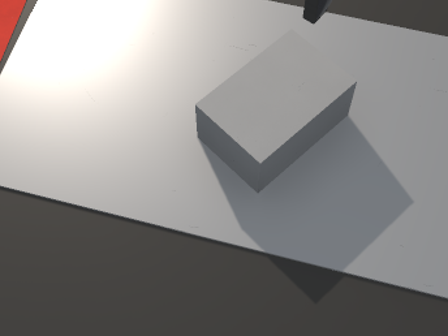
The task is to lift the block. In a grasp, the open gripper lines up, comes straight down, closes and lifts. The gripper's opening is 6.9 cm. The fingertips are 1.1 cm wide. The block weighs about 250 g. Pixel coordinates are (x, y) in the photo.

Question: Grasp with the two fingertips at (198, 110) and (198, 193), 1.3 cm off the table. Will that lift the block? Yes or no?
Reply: No
